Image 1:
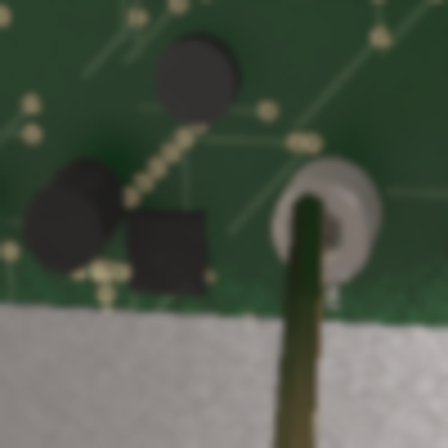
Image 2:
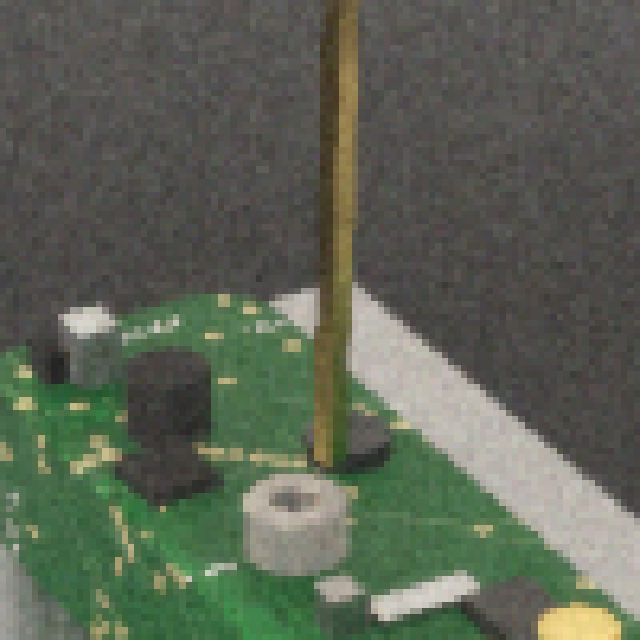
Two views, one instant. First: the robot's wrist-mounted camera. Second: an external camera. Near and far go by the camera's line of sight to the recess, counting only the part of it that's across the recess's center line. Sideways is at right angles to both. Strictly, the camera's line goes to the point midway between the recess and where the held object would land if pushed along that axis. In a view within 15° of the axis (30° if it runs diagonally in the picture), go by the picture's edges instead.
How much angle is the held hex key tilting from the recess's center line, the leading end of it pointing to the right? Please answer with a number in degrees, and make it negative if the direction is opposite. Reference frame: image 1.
-12
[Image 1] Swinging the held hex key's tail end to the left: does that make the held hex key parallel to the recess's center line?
Yes
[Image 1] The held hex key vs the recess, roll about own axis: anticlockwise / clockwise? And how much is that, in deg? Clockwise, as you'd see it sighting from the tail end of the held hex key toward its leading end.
Can't tell exactly from this view: somewhere between 14 deg clockwise and 14 deg anticlockwise. I'd look again from closer, or from another side.
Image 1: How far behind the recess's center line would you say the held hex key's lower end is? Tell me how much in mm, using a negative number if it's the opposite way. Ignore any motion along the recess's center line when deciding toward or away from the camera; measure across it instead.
-3
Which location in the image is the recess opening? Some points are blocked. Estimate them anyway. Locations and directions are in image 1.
(320, 234)
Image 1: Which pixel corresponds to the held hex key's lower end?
(309, 208)
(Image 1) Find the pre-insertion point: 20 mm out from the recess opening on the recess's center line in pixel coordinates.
(260, 359)
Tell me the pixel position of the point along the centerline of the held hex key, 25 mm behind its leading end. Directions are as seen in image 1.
(298, 395)
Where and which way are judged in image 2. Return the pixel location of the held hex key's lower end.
(329, 454)
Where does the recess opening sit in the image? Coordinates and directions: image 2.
(295, 496)
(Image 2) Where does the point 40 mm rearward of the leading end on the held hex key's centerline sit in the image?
(339, 72)
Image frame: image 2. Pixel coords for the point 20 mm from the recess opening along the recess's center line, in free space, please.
(289, 284)
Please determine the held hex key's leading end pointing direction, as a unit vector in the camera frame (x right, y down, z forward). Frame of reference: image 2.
[0.06, 0.72, 0.69]
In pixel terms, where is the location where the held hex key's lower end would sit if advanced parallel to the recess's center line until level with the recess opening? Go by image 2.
(330, 485)
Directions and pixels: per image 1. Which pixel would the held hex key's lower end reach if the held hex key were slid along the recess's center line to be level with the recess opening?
(317, 193)
